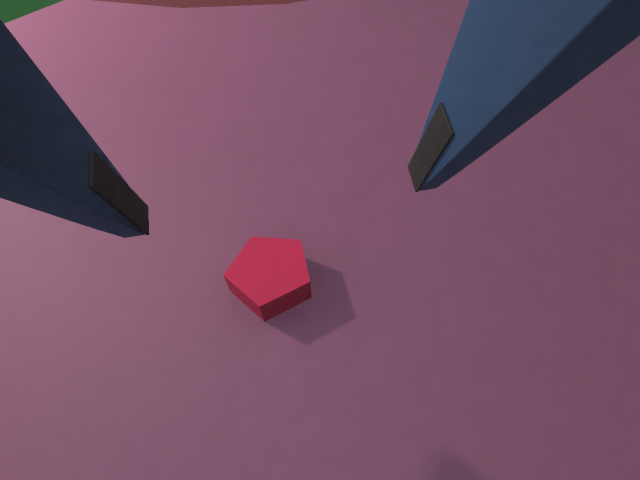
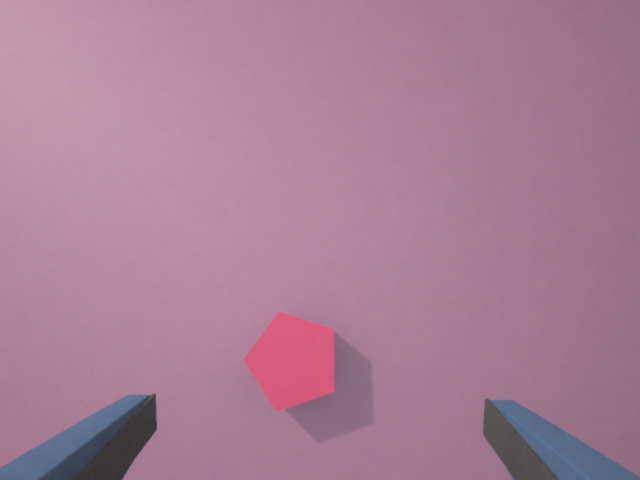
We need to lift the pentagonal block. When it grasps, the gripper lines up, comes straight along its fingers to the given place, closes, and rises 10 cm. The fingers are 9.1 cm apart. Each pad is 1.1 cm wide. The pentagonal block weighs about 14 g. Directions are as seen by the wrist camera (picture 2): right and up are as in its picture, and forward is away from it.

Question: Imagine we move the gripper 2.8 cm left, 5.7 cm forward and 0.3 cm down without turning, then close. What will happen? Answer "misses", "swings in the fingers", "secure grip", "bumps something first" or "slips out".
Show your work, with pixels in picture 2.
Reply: Open fingertips: (152, 355) and (359, 358)
Their height above the table: 1.0 cm
Way in: clear.
The fingers overlap it by 0.6 cm from their tips.
Width at the pads: 3.8 cm
Once gripped, the pads press on it head-on.
Weight: about 14 g
Center of mass: (294, 358)
The pads can hold that.
Answer: secure grip

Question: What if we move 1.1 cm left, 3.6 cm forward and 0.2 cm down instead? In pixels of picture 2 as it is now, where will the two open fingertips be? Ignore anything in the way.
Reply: (171, 371) and (411, 374)

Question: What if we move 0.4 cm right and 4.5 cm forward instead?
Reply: (217, 358) and (442, 361)
